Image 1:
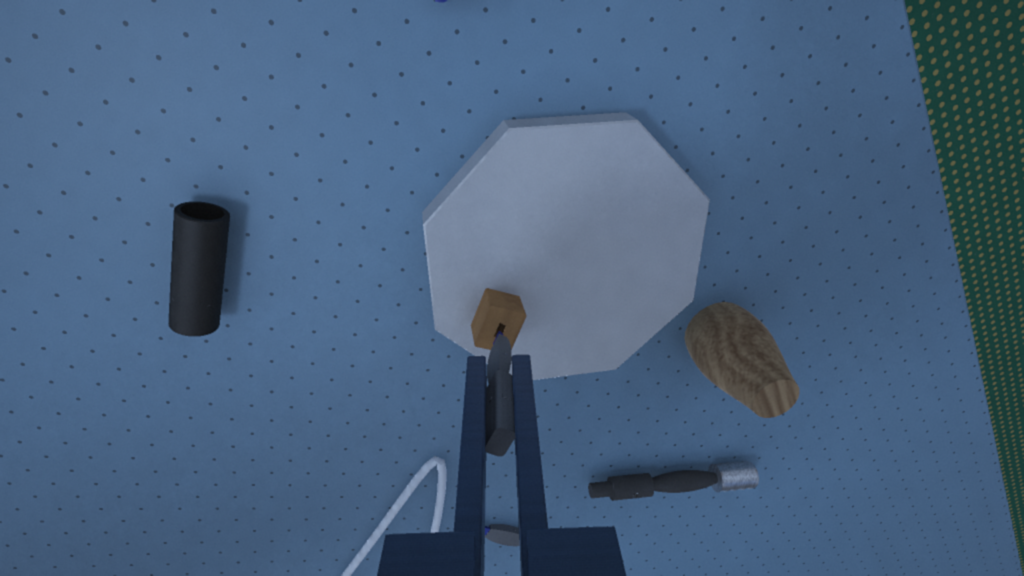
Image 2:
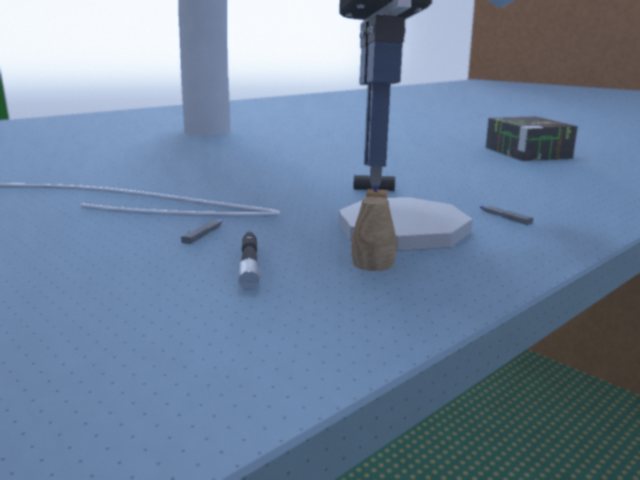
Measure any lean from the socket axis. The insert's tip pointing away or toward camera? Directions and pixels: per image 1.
away

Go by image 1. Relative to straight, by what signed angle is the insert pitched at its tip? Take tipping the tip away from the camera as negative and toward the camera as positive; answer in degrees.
-5°

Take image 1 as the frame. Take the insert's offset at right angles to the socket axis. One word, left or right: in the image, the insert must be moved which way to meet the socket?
right

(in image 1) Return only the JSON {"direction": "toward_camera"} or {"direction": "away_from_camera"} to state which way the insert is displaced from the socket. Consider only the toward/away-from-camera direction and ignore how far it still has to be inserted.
{"direction": "away_from_camera"}

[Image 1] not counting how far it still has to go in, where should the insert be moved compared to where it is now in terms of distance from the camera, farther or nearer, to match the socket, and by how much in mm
nearer, 1.2 mm

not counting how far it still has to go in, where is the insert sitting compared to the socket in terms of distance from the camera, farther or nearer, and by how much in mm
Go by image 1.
farther, 1.2 mm

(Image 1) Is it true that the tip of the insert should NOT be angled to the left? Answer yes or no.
no
